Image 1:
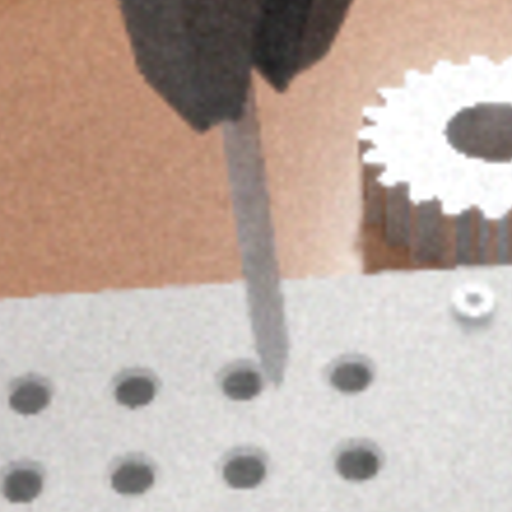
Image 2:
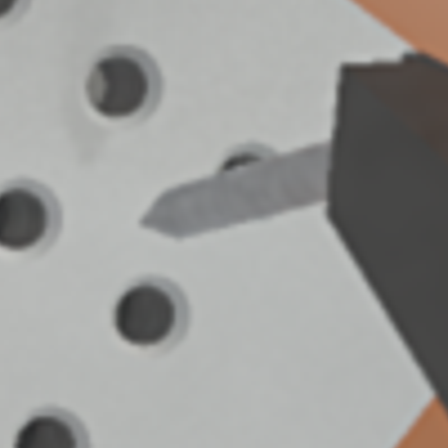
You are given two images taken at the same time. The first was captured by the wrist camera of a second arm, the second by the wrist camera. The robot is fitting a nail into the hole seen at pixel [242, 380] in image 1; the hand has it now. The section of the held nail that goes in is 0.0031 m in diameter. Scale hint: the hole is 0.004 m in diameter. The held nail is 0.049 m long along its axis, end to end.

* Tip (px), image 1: (278, 388)
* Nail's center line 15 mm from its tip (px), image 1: (258, 251)
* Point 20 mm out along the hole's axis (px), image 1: (223, 232)
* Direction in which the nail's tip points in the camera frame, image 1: [0.06, 0.75, 0.65]
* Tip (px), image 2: (142, 223)
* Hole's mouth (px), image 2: (121, 87)
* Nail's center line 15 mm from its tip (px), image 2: (269, 187)
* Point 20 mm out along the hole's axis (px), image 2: (260, 84)
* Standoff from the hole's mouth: 7 mm
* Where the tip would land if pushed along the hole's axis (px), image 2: (96, 217)
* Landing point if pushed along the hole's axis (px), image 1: (284, 439)
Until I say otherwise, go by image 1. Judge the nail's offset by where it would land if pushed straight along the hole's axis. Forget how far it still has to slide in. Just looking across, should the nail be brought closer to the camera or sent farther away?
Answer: farther away
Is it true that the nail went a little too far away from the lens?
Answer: No
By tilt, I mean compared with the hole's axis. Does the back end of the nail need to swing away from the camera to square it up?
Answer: No
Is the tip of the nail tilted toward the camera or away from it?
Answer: toward
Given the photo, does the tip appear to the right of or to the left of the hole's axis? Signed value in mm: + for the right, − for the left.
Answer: 3
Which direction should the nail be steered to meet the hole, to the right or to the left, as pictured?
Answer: It should be steered to the left.
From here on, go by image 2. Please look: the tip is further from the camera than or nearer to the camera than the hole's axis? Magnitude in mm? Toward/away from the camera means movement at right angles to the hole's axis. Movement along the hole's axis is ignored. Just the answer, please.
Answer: Nearer, 1 mm
